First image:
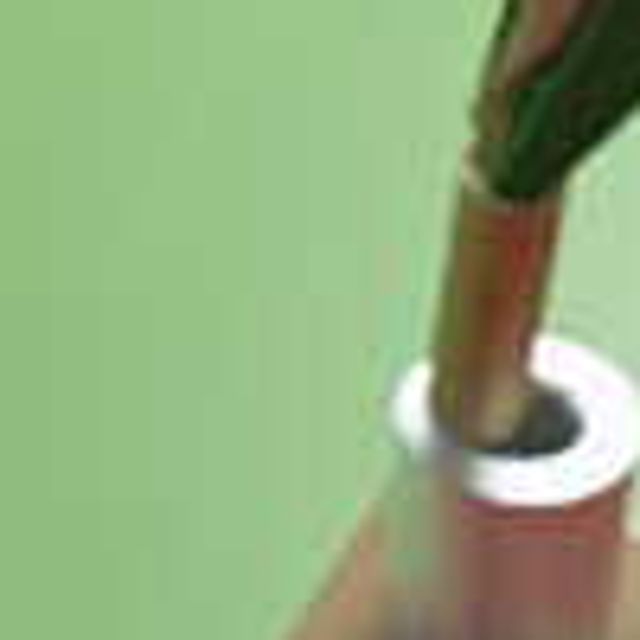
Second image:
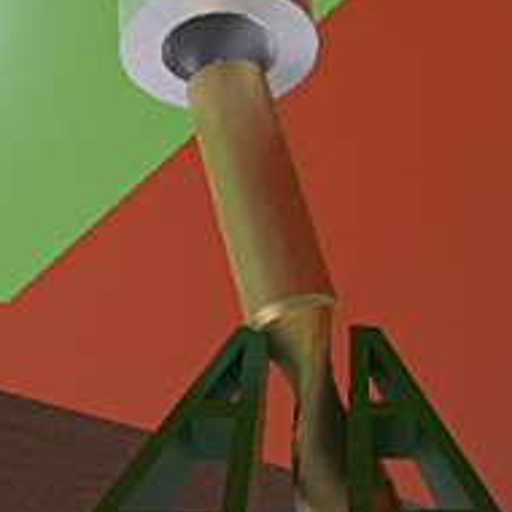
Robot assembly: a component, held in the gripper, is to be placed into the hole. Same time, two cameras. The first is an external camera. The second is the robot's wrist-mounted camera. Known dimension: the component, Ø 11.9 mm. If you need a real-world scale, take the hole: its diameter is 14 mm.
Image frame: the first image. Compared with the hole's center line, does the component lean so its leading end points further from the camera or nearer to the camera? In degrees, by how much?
Further, 8 degrees
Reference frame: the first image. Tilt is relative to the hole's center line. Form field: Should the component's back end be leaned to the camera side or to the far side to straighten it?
The back end should be leaned 8° to the far side.
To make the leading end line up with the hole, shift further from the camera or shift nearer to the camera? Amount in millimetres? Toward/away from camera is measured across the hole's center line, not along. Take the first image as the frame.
Further, 0.7 mm
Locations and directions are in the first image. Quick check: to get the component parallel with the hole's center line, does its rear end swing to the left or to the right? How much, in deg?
Left, 3 degrees
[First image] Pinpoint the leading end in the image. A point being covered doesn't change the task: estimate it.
(472, 409)
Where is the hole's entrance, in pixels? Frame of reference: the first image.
(520, 416)
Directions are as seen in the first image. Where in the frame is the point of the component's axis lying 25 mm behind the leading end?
(499, 261)
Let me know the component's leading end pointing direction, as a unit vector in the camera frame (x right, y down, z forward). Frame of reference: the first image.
[-0.07, 0.63, 0.77]
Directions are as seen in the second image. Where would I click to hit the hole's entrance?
(220, 52)
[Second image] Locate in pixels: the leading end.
(225, 81)
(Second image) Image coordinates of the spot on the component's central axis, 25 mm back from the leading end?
(266, 224)
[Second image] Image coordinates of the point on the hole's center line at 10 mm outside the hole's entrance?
(226, 110)
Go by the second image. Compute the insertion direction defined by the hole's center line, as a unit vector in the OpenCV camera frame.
[-0.15, -0.89, 0.43]
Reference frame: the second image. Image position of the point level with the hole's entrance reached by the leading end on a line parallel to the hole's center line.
(224, 76)
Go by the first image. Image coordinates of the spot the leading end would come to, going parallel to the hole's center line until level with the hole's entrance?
(472, 415)
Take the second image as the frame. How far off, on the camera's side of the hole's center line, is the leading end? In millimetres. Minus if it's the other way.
-5.4
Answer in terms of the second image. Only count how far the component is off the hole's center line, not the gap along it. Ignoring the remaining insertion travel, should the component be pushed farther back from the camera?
No.
